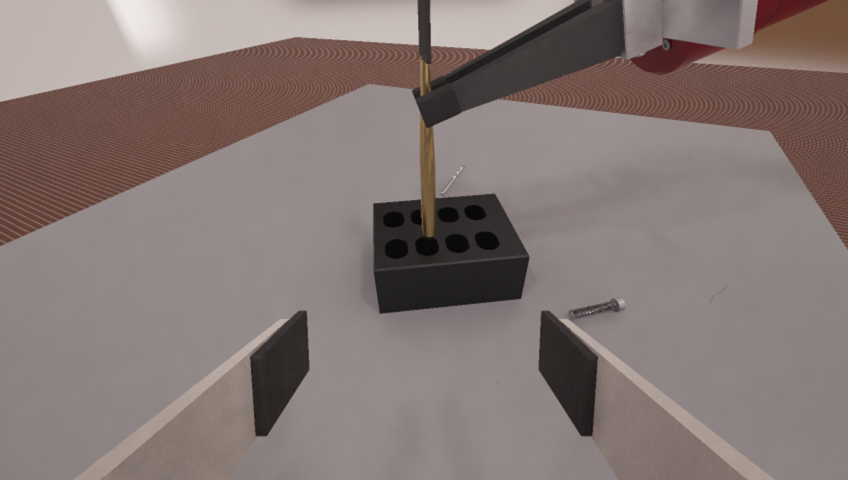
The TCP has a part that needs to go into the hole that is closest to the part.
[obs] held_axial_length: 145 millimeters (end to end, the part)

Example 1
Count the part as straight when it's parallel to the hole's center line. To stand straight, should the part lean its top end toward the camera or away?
toward
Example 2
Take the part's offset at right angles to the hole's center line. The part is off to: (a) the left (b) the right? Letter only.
b
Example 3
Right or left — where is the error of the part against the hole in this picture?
Right
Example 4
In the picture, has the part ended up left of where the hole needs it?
No
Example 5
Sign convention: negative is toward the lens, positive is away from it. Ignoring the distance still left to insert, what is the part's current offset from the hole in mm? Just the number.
1.9
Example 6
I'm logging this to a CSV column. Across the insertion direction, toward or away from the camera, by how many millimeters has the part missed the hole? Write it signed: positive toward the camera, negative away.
-1.9
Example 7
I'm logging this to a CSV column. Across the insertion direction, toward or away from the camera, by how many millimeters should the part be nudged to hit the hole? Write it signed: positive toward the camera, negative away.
1.9
